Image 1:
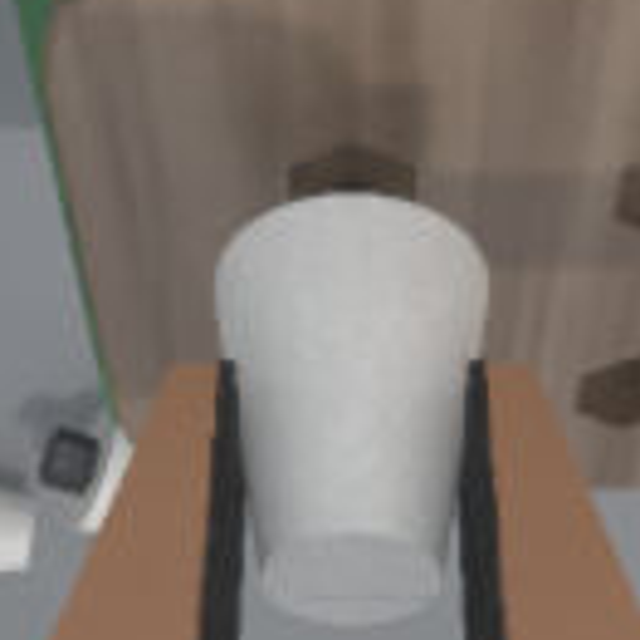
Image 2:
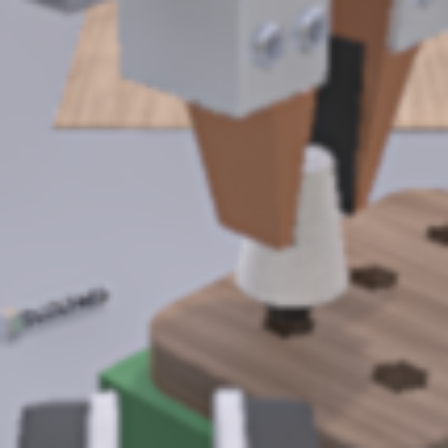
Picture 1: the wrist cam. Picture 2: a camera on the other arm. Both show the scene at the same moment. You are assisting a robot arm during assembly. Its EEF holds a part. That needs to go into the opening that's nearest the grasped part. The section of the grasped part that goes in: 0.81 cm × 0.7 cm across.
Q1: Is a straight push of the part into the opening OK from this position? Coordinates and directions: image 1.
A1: Yes. It's lined up and straight, so slide it straight in.
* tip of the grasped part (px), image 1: (351, 222)
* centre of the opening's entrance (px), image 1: (351, 194)
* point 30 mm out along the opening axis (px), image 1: (352, 608)
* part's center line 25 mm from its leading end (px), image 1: (351, 566)
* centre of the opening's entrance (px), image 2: (288, 324)
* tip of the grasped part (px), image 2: (289, 311)
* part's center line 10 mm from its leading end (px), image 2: (292, 254)
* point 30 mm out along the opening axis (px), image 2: (297, 147)
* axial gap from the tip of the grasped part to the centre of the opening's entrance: 2.4 mm
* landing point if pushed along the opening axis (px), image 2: (288, 324)
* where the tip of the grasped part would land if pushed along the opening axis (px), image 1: (351, 195)
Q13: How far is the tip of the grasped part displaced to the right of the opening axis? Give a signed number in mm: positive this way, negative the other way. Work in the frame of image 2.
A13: 0.1
